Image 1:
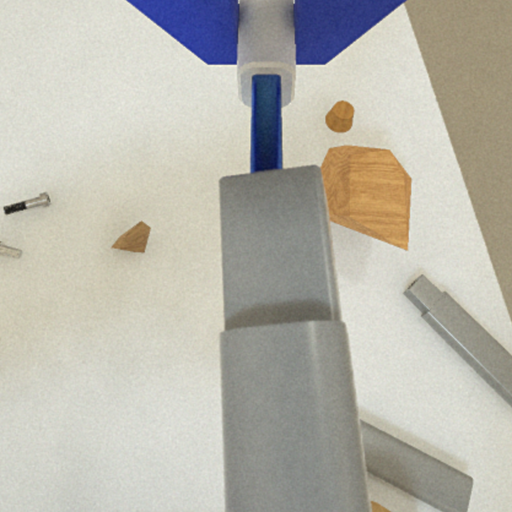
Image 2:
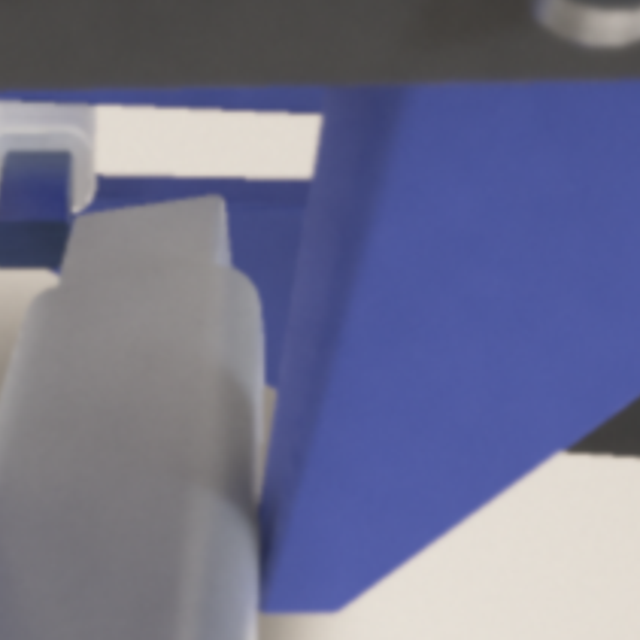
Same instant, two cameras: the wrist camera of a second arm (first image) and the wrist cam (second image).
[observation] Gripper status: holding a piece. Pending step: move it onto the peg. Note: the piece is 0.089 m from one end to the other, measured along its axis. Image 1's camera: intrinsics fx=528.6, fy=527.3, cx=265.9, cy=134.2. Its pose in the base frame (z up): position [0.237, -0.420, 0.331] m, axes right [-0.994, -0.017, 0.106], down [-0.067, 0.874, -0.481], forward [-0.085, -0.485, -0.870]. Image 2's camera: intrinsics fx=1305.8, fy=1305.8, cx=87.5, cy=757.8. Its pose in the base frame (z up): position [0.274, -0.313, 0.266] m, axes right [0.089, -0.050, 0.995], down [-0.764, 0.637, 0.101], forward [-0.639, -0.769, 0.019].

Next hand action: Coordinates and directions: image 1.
Tilt the piece's tail end 4° left and 6° towards the camera, pivoting on its leading end. Roll it 10° clockwise, as seen from its tail end. Move the piece 1 mm left and 13 mm away from the camera. Then guide it straight on.

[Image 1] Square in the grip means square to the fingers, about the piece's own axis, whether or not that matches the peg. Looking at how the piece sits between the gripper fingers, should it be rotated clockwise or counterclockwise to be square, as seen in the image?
Clockwise

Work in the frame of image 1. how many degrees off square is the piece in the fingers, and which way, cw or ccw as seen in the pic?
10° ccw

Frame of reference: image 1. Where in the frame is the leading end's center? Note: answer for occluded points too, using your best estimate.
(277, 191)

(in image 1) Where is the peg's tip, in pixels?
(266, 220)

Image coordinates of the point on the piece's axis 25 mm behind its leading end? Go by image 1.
(297, 420)

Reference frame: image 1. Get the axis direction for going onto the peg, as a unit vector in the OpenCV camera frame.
[0.00, -0.85, 0.52]

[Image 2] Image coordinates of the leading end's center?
(156, 261)

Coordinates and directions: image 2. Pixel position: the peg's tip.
(30, 245)

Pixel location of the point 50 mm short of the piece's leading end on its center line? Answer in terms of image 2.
(107, 557)

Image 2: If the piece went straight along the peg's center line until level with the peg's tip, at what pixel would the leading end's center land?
(155, 256)

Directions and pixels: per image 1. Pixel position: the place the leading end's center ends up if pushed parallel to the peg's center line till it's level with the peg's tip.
(277, 182)
